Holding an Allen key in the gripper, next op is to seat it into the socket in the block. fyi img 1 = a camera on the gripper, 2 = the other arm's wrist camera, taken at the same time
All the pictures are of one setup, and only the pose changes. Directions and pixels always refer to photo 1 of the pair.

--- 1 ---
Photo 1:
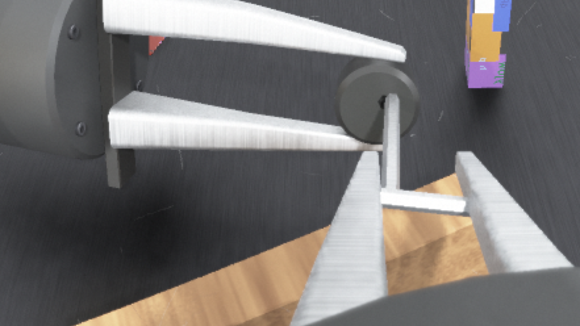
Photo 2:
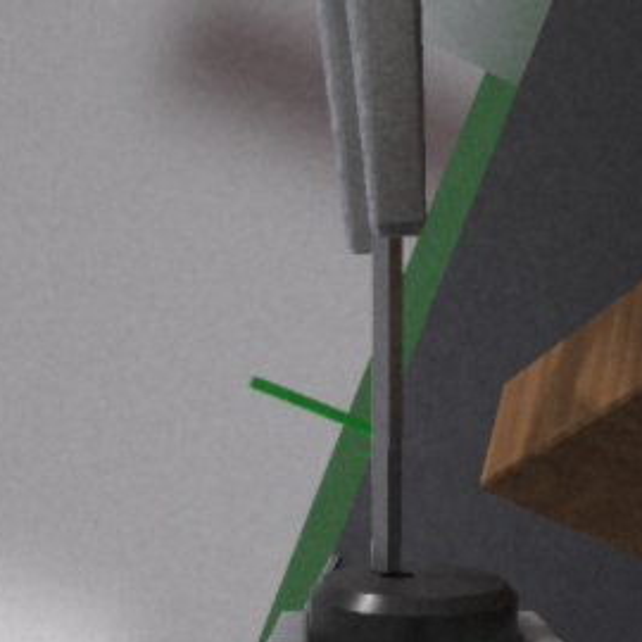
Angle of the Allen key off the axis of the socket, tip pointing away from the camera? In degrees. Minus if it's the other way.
+1
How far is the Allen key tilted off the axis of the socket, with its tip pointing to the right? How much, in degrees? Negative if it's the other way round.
+2
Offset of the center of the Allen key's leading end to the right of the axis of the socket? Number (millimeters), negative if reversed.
+2.0
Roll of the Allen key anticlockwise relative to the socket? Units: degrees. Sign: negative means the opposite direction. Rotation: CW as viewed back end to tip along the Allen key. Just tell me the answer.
0
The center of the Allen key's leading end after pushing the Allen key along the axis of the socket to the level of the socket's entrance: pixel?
(392, 98)

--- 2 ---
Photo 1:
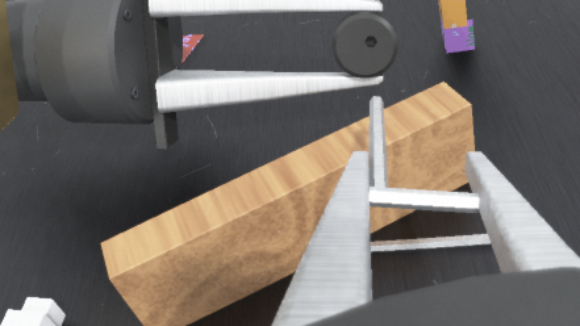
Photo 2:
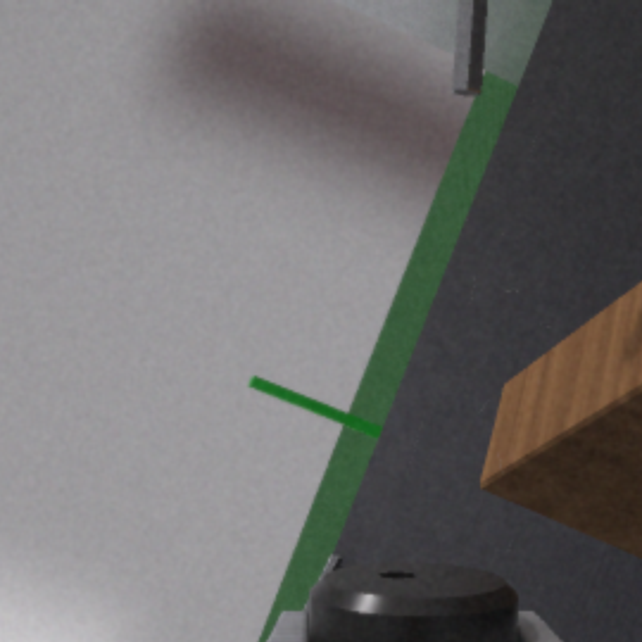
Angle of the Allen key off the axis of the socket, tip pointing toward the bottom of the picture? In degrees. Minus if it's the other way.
-4
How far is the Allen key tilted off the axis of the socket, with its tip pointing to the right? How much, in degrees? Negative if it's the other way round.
+1
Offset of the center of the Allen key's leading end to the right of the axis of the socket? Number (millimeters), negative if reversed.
+0.9
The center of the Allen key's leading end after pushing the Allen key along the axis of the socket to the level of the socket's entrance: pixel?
(373, 62)

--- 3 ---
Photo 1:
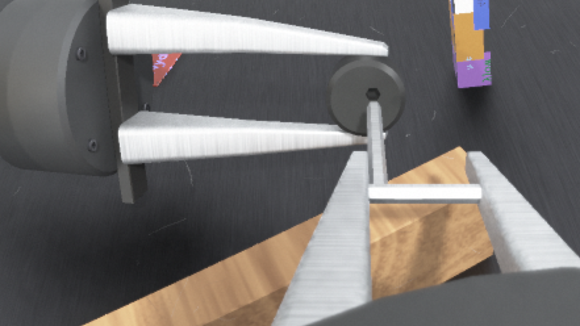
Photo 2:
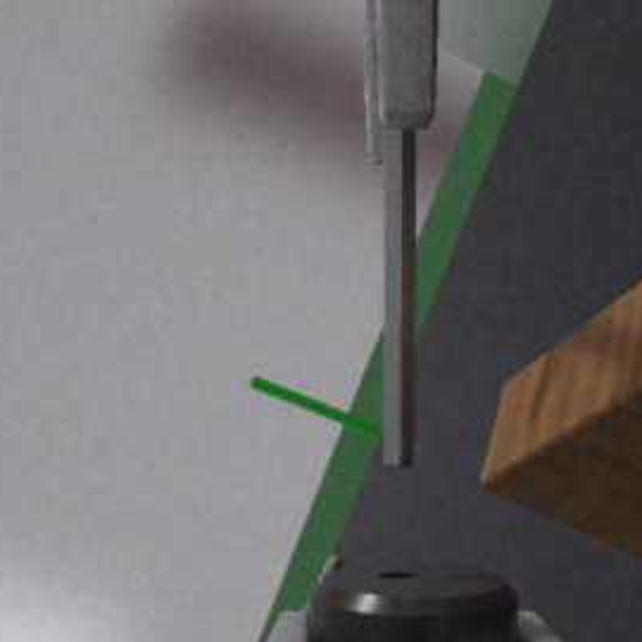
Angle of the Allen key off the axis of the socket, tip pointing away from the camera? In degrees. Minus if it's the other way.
0
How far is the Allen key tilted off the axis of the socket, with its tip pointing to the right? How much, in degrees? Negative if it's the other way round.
0
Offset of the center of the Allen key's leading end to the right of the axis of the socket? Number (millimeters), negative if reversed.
0.0
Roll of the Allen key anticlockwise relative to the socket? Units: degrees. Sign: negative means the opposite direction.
0
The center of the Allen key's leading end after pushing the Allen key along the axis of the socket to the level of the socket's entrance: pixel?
(373, 94)

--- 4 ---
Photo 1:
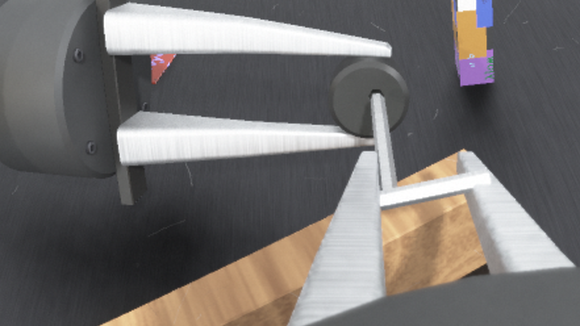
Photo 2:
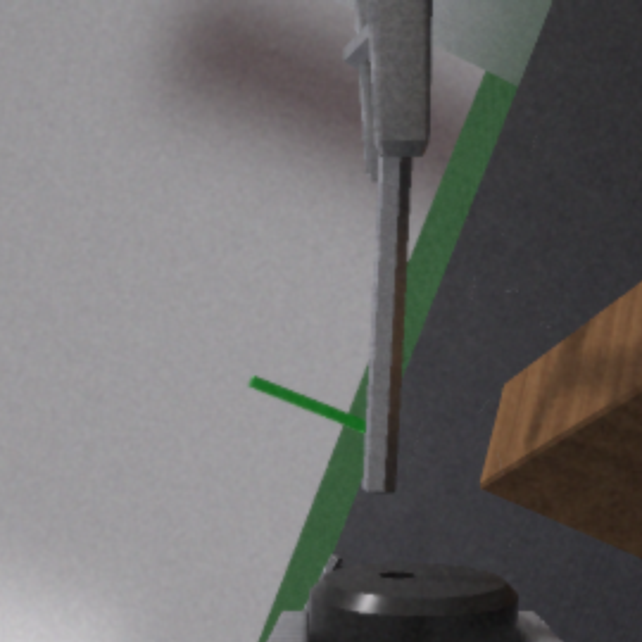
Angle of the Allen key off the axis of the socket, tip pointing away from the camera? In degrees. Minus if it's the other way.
-3
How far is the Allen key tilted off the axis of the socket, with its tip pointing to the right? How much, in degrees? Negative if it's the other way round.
-1
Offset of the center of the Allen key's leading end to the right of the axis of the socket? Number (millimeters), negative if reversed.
+0.3
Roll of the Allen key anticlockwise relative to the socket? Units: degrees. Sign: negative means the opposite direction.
+13
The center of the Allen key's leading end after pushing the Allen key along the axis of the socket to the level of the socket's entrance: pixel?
(376, 88)

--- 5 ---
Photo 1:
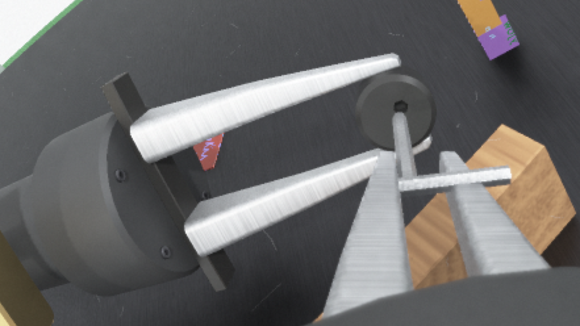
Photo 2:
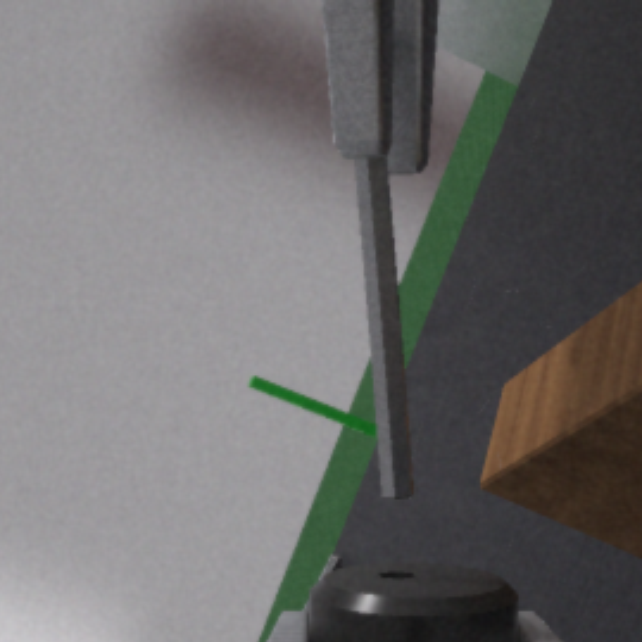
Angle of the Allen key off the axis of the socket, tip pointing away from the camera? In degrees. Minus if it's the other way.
+5
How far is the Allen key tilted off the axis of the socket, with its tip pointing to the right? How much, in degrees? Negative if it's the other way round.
0
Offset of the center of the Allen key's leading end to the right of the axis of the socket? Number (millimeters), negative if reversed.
-1.1
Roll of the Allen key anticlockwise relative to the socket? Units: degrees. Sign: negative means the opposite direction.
-15
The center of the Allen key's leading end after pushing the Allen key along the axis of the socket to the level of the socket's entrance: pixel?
(397, 108)
